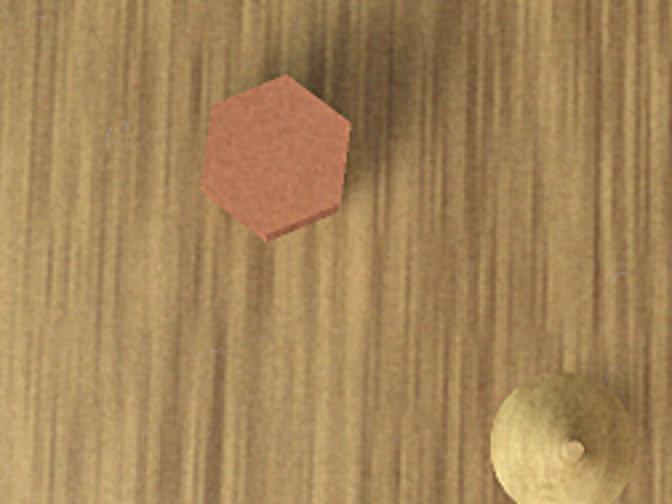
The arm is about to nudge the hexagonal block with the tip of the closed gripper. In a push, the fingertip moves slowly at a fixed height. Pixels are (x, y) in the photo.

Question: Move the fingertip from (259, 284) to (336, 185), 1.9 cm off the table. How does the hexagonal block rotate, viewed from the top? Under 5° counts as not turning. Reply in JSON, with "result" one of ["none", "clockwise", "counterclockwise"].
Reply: {"result": "counterclockwise"}
